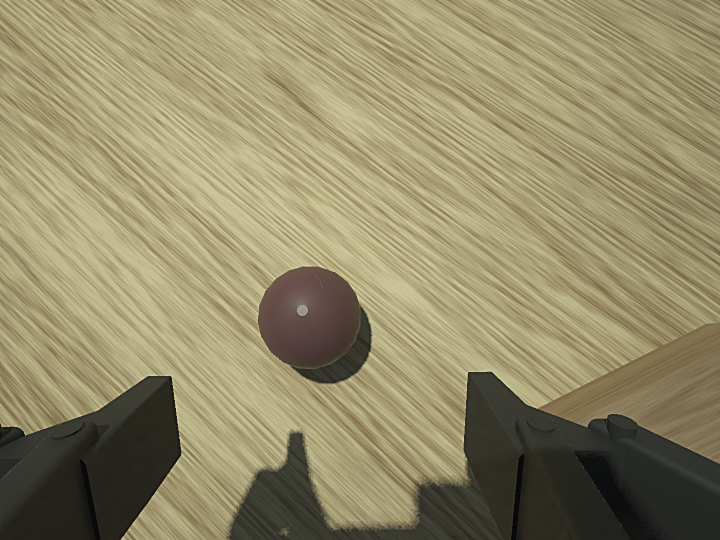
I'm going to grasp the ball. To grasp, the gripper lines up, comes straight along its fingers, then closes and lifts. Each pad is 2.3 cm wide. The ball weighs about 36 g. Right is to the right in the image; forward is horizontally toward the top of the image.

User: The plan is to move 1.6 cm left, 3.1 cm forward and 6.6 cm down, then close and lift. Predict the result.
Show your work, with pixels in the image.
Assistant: Open fingertips: [223, 321] and [385, 319]
Their height above the table: 2.8 cm
Way in: clear.
The fingers overlap it by 2.0 cm from their tips.
Width at the pads: 4.7 cm
Once gripped, the pads press on it about 10° from head-on.
Weight: about 36 g
Center of mass: [310, 316]
The pads can hold that.
Answer: It's held firmly, and lifts cleanly.
